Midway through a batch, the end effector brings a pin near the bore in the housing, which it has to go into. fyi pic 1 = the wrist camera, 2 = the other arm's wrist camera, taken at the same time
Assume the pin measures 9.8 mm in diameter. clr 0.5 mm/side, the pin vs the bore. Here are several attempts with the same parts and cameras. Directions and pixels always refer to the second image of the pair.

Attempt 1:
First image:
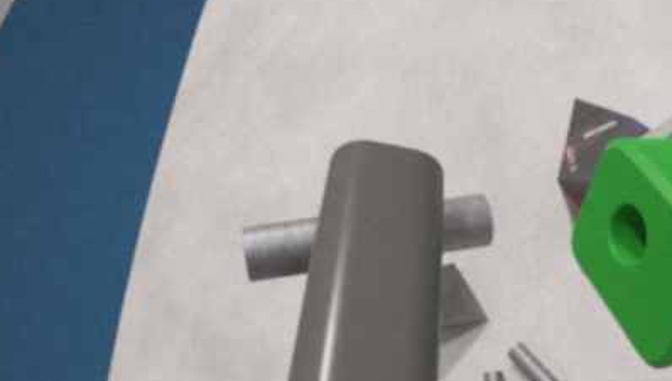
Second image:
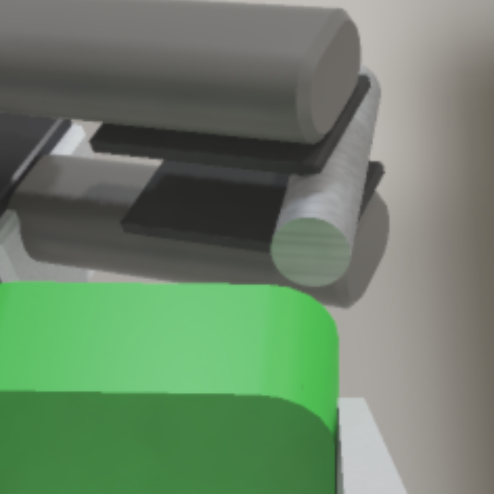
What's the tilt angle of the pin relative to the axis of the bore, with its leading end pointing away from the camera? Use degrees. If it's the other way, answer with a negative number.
-8

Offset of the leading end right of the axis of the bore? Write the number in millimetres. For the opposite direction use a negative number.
12.3

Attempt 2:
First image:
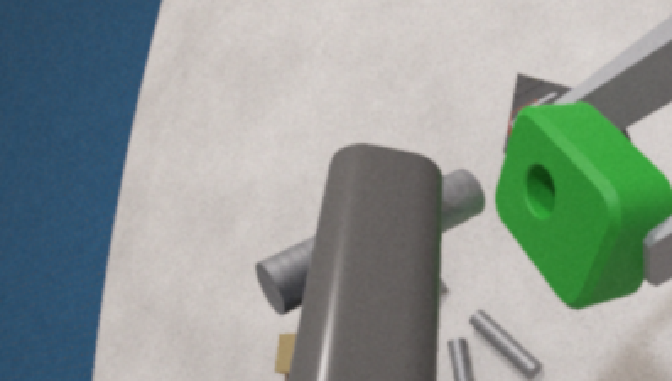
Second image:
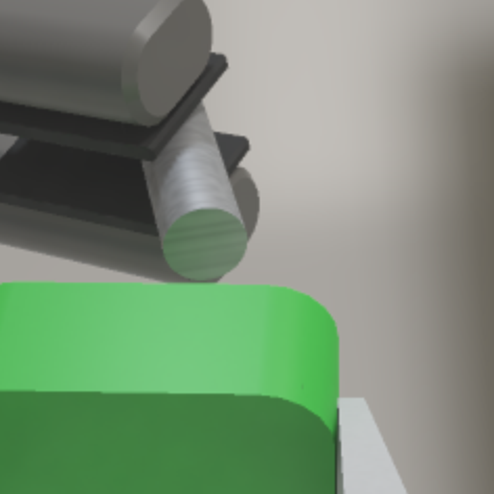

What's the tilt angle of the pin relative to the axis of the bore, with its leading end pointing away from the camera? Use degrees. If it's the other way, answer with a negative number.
-9

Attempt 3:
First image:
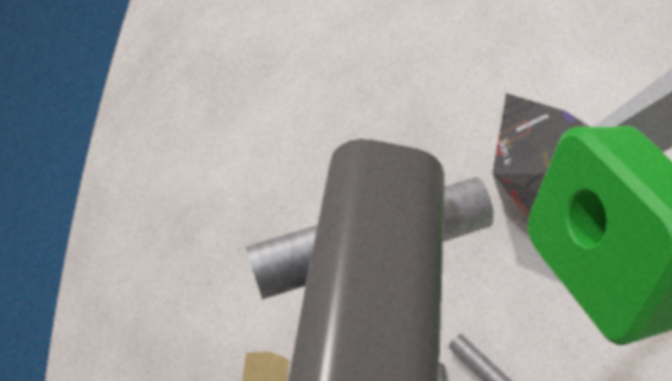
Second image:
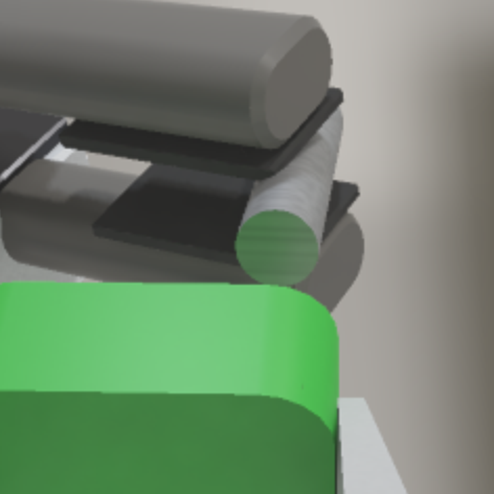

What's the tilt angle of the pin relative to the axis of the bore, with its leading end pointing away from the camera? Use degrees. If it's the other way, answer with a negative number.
-16

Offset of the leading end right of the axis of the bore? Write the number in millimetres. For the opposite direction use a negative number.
8.1

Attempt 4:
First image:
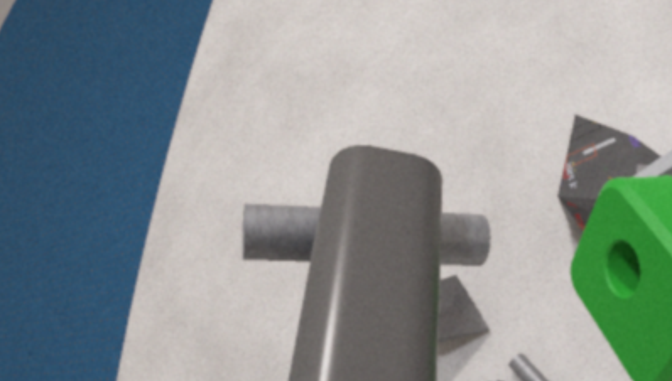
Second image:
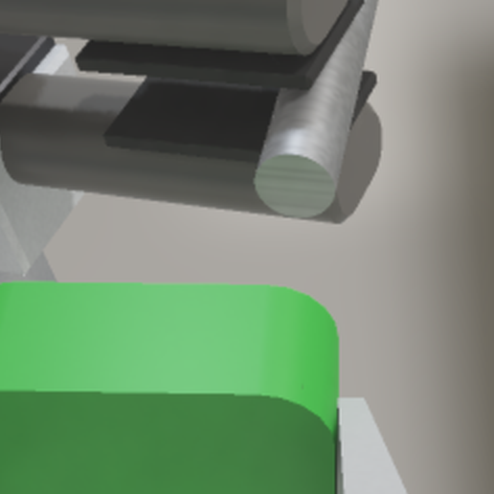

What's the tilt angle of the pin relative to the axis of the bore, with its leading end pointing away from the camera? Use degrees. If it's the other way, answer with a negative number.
4

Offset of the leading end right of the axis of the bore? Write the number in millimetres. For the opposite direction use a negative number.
9.5

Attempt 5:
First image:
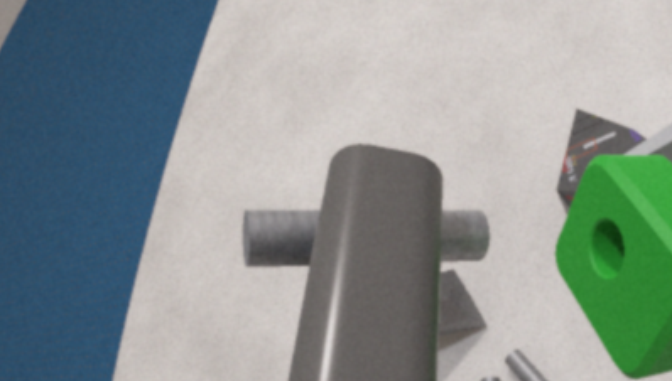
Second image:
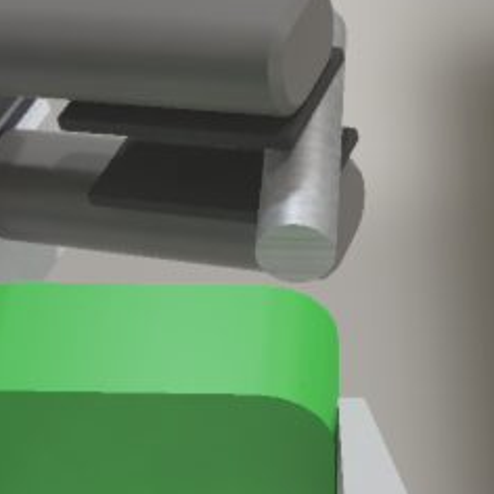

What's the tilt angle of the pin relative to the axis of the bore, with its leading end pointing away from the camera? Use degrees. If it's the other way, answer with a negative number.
4

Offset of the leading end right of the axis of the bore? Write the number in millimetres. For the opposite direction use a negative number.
10.5
